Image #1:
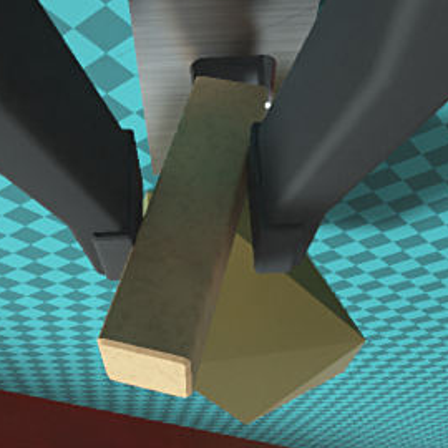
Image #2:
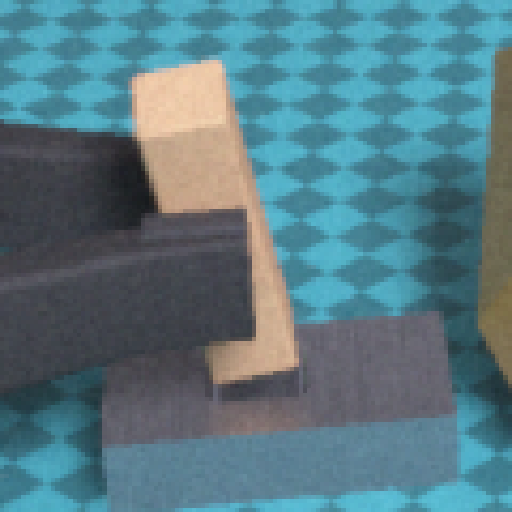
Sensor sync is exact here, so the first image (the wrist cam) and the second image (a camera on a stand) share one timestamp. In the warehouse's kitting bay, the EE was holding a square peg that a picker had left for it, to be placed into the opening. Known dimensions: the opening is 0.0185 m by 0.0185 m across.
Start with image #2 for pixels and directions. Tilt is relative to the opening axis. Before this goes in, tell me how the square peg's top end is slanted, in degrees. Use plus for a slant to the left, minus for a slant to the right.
+8°

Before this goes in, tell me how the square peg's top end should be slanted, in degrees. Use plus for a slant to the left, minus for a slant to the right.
-8°

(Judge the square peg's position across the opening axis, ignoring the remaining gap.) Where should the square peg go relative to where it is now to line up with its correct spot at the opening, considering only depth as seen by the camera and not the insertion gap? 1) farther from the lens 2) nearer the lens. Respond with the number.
1

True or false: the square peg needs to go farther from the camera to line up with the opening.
True

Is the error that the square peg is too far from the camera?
No

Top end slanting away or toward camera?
toward

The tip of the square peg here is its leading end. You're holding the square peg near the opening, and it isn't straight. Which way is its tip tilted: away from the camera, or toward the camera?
away

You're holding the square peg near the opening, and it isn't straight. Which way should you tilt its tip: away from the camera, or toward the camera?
toward
